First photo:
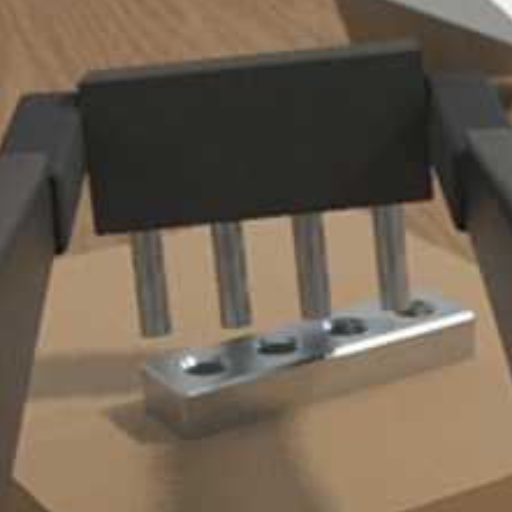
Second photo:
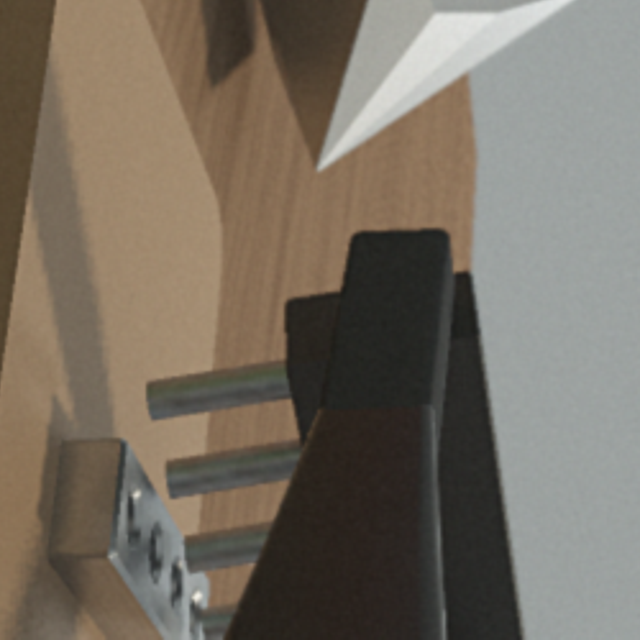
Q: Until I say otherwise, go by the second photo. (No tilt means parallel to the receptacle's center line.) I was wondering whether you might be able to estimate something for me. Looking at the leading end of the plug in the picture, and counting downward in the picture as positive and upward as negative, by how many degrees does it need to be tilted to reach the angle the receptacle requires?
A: -7°
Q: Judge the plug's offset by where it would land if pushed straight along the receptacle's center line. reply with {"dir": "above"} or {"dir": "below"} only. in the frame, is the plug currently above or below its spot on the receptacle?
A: {"dir": "above"}
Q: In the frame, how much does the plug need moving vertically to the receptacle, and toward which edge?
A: 4.0 mm, toward the bottom edge
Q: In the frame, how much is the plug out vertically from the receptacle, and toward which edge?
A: 4.0 mm, toward the top edge
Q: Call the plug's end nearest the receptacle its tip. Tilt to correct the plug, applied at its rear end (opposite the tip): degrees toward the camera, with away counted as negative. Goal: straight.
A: 4°
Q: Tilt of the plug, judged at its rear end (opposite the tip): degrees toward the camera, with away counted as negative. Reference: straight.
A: -4°
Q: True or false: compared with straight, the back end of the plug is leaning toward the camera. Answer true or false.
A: false
